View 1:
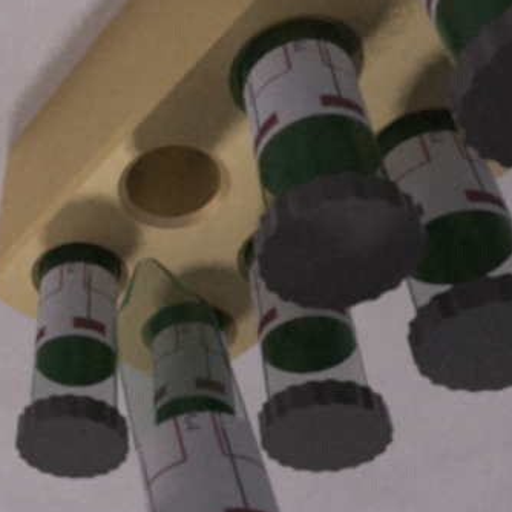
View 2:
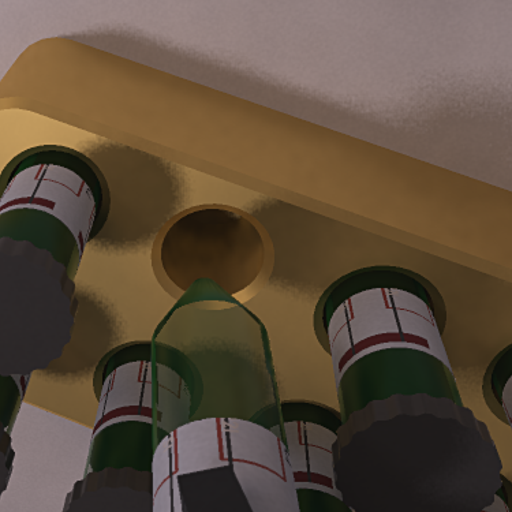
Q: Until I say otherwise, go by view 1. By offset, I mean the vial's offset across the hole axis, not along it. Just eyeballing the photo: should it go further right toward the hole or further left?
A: It should go further right.
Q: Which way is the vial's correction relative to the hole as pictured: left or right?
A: Right
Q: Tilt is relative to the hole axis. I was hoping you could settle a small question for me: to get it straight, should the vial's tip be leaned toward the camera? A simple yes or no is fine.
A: Yes
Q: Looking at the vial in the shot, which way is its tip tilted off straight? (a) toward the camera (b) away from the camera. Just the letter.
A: b
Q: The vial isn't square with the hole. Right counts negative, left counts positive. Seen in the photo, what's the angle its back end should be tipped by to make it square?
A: 9°
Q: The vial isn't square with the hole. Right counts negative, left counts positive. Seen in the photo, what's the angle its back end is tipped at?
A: -9°
